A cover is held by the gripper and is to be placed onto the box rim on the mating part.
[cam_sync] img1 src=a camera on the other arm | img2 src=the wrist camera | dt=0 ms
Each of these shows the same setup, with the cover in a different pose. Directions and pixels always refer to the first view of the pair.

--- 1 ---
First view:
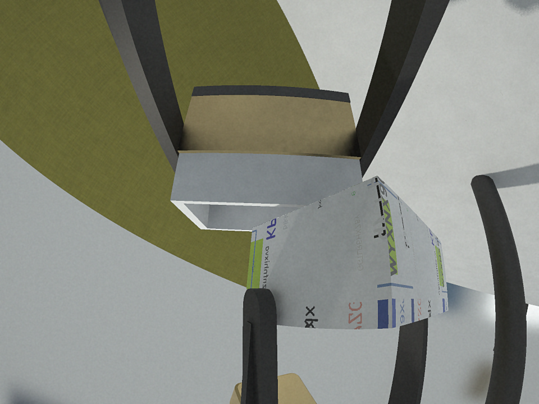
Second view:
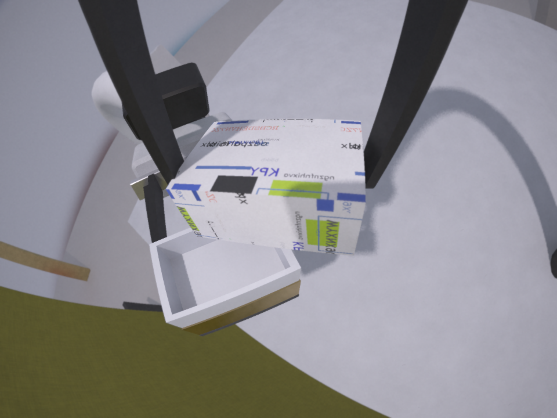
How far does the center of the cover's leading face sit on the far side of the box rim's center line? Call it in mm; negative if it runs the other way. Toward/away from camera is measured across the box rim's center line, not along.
-0.2
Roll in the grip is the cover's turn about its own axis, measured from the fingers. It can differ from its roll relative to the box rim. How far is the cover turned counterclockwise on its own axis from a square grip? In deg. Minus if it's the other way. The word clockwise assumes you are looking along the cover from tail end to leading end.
-14
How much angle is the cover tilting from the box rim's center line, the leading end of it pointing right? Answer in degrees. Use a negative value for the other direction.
1
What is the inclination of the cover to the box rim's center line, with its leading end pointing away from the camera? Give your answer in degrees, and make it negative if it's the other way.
8
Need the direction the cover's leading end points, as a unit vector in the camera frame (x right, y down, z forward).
[0.07, -0.89, 0.46]

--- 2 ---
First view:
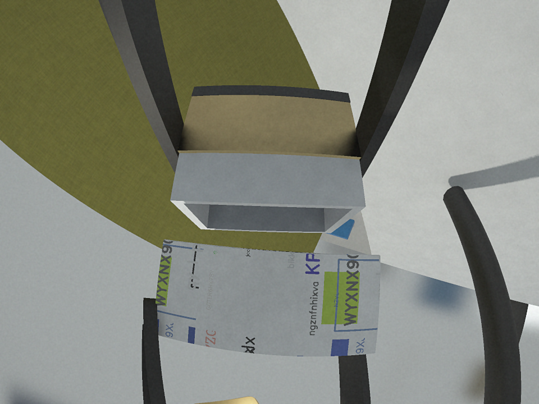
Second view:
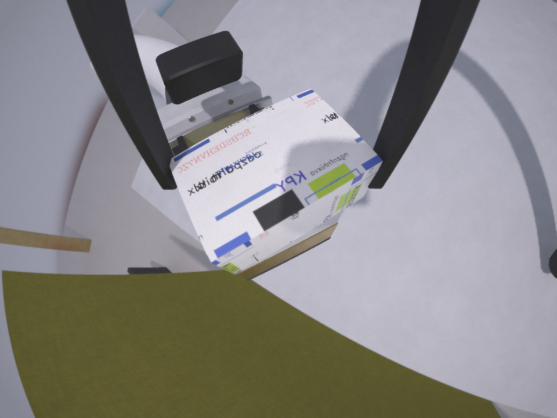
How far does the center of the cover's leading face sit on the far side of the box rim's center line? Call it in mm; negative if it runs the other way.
2.5
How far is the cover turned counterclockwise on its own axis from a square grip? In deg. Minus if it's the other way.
30
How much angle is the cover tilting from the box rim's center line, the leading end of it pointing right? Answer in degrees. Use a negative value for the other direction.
3
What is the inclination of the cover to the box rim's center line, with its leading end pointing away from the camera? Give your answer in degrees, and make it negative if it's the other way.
0
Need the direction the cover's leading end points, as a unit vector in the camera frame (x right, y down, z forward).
[0.08, -0.94, 0.33]
